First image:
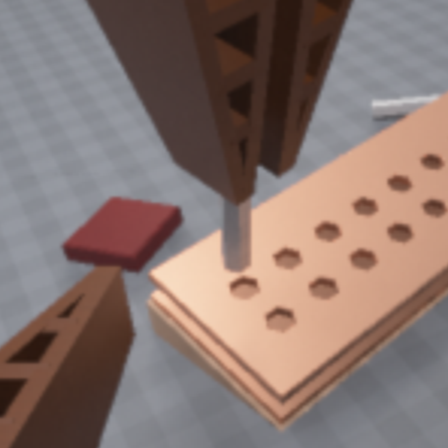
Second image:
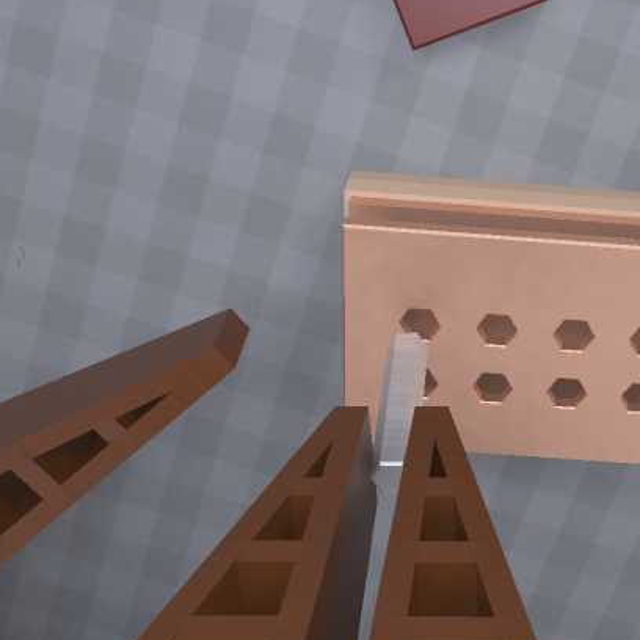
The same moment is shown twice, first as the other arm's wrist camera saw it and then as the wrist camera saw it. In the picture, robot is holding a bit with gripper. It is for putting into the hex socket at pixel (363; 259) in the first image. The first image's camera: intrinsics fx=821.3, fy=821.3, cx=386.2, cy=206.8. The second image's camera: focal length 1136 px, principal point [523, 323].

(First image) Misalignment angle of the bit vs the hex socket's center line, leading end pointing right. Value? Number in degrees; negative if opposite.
-1
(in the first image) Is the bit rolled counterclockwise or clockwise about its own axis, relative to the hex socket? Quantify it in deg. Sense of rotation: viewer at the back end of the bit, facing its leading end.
5 degrees counterclockwise
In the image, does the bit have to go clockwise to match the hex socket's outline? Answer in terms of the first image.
Yes.
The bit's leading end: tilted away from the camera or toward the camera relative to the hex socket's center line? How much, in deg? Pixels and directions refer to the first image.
2 degrees toward
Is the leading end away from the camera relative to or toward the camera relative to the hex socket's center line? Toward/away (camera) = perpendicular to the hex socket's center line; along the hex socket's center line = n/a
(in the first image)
Toward
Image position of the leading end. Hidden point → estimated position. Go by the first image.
[236, 264]
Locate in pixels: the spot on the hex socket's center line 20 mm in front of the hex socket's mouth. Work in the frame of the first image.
[371, 193]
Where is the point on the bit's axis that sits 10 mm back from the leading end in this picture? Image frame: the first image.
[236, 228]
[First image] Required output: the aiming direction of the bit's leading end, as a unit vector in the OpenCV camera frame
[-0.11, 0.73, 0.68]
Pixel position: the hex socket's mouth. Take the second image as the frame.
[566, 393]
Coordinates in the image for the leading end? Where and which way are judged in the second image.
[408, 346]
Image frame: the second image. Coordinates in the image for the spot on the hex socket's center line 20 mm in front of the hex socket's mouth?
[569, 473]
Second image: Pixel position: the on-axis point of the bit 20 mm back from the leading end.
[398, 427]
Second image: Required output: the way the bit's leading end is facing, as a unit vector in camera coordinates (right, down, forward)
[-0.02, -0.53, 0.85]
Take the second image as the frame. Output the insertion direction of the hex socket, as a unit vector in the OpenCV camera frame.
[0.01, -0.54, 0.84]
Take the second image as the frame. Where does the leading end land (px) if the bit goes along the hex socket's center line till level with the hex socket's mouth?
[412, 319]
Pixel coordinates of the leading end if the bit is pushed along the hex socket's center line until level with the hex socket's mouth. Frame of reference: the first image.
[237, 287]
